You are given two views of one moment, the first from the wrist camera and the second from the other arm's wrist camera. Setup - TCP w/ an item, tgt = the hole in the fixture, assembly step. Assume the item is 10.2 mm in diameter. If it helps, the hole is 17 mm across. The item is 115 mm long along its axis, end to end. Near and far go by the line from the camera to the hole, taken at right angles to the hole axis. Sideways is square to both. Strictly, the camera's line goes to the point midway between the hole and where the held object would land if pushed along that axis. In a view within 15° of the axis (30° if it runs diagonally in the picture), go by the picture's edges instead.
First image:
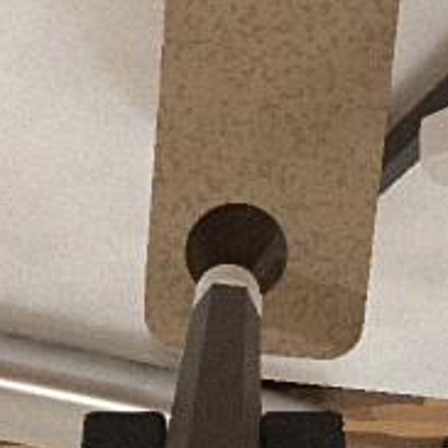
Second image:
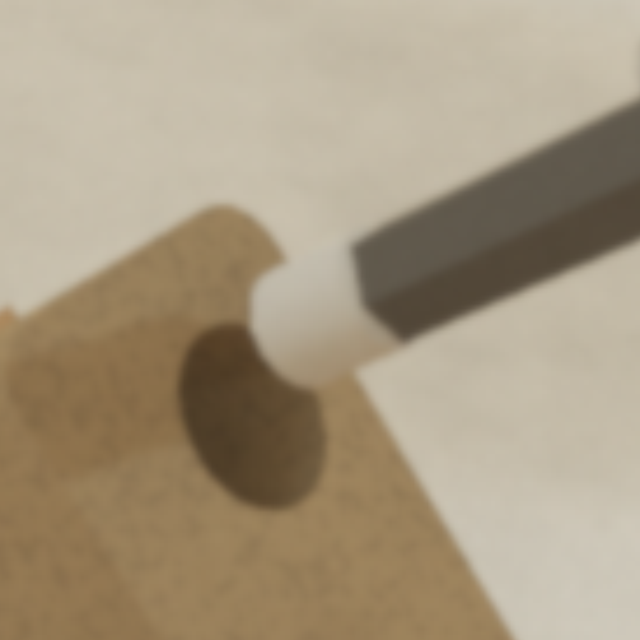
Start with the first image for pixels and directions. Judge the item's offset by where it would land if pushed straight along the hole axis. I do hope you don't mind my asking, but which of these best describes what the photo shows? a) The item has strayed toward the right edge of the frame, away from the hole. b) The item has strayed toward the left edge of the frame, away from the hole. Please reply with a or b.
b

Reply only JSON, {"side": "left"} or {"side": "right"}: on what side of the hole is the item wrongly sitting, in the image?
{"side": "left"}

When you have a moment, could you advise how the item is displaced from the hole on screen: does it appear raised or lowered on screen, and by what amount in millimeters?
Lowered, 4.9 mm

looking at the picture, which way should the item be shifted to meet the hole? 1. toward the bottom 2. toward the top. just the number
2

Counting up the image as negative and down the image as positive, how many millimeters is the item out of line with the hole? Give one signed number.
+4.9 mm

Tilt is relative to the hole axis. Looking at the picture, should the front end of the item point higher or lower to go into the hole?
higher

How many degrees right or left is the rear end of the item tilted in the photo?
2° left.

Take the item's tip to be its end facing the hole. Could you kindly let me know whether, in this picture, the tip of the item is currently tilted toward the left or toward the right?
The tip is tilted toward the right.

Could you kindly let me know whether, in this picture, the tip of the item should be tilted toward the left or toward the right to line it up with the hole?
The tip should be tilted toward the left.
